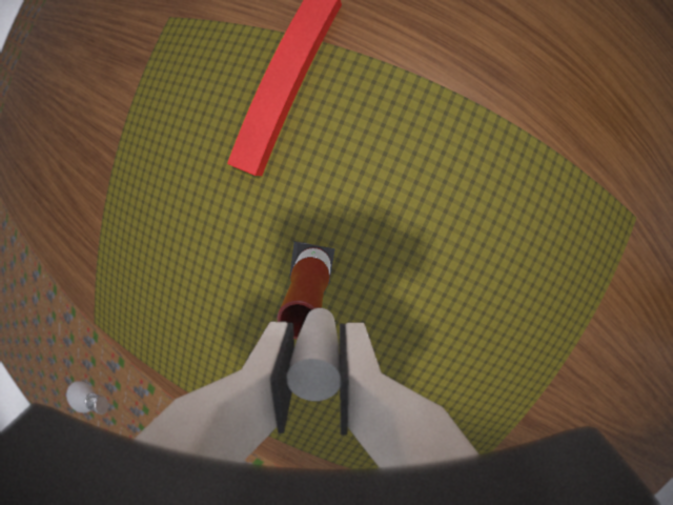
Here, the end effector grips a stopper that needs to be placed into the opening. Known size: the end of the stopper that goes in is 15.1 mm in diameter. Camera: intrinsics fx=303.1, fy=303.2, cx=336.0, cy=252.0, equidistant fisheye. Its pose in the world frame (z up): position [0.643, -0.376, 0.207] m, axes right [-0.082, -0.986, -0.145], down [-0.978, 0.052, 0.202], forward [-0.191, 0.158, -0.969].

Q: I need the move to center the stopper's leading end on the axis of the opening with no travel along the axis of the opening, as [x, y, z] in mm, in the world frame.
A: [-0.2, 9.3, 1.3]
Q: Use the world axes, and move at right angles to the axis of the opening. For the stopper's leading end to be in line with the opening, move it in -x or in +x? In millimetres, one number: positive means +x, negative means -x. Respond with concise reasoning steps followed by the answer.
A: Move right ≈ -9.0 mm, along [-0.28, -0.95, -0.15]
Move away from the camera ≈ 2.8 mm, along [-0.96, 0.28, 0.01]
x: -9.0 × -0.28 + 2.8 × -0.96 = -0.2 mm
=> -0.2
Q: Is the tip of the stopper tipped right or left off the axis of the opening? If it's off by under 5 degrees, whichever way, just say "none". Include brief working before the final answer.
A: Tip at (320, 320)
30 mm back along its center line: (315, 360)
If it were straight, that would be at (315, 360)
The difference has a component of 0.0 px right
At about 3.07 px/mm, that's 0.0 / 3.07 = 0.0 mm
Its tail end leans asin(0.0 / 30) = 0° that way
=> none
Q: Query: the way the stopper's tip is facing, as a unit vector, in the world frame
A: [0.04, 0.14, -0.99]
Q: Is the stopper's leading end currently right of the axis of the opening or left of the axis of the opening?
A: Right
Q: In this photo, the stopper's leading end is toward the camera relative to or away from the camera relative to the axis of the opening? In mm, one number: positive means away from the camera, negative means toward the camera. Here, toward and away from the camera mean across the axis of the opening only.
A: -2.8
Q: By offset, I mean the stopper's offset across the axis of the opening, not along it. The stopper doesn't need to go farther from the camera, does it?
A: Yes, it does.
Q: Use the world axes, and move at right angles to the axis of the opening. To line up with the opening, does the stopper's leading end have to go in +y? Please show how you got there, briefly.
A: Move right ≈ -9.0 mm, along [-0.28, -0.95, -0.15]
Move away from the camera ≈ 2.8 mm, along [-0.96, 0.28, 0.01]
y: -9.0 × -0.95 + 2.8 × 0.28 = 9.3 mm
=> Yes
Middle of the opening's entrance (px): (298, 321)
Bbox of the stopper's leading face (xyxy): [306, 308, 334, 333]
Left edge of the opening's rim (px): (280, 317)
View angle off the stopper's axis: 26 degrees
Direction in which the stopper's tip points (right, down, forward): [0.00, -0.23, 0.97]
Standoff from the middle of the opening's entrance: 1.3 mm
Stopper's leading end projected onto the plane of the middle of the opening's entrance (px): (320, 319)
